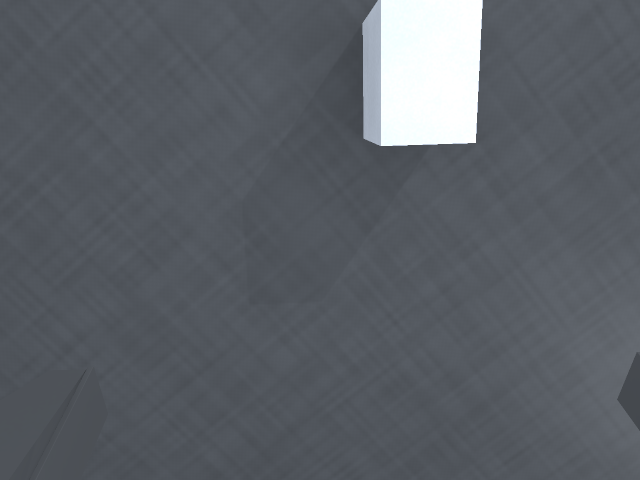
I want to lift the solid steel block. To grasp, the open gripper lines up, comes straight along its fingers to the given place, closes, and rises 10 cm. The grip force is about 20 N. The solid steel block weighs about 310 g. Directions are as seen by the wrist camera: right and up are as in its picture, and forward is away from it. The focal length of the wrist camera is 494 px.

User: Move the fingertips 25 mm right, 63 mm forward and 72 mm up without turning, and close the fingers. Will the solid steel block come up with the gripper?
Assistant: Yes.

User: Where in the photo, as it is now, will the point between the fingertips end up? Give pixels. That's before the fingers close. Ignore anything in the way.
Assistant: [431, 76]

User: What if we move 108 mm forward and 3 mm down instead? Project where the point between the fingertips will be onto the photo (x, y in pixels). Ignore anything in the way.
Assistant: [340, 308]

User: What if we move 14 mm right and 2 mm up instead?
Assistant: [454, 370]
